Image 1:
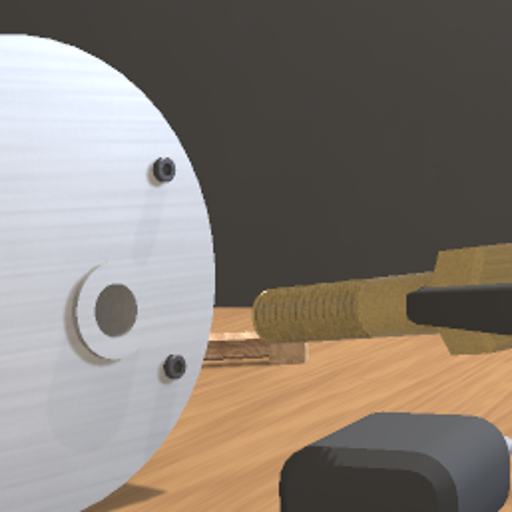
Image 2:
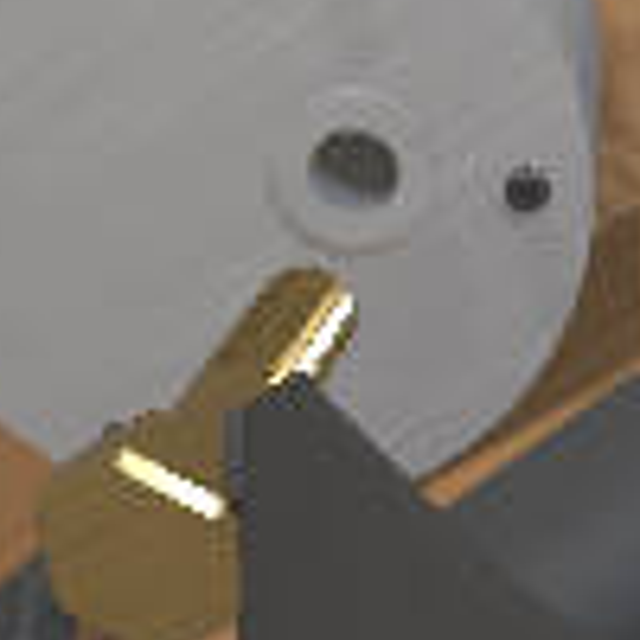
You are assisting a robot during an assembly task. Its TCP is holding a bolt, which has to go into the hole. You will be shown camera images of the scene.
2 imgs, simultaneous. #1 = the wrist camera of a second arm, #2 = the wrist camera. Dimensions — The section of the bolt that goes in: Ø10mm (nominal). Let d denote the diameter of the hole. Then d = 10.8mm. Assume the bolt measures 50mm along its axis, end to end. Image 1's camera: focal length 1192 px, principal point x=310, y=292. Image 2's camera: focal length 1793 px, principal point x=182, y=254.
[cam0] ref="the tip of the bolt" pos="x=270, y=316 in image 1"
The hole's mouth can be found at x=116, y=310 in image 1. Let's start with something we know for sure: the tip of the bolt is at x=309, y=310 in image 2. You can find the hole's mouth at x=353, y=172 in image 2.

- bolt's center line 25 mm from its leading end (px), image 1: x=377, y=307
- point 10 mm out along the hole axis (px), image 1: x=149, y=312
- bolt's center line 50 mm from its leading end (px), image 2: x=135, y=561
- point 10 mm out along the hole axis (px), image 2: x=341, y=203
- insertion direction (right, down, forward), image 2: [0.22, -0.40, 0.89]
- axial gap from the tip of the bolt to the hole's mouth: 0.041 m
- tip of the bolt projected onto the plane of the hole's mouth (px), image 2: x=363, y=164
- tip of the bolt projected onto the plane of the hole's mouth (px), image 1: x=122, y=309
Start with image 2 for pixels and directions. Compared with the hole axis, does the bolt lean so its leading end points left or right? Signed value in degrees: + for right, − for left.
+6
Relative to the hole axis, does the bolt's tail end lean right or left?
left
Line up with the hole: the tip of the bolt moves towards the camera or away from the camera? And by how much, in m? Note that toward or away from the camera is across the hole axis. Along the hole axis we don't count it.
away, 0.001 m
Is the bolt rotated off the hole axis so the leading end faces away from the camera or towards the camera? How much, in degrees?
away, 1°
